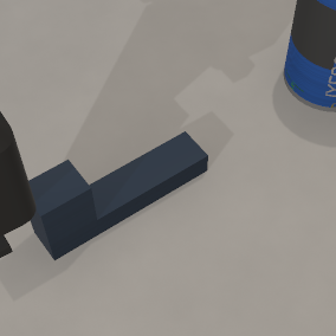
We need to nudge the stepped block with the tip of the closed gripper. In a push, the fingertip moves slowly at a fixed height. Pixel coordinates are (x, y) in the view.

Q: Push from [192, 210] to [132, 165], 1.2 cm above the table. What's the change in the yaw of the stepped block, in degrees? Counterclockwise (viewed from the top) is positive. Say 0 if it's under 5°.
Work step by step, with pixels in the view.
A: In the view, it goes mostly left.
The center of mass is at [100, 196]. Projected to the push's height, it's at [101, 202].
The push's line passes above the center of mass.
Pushing left, above the center of mass, turns it counterclockwise.
Answer: 31
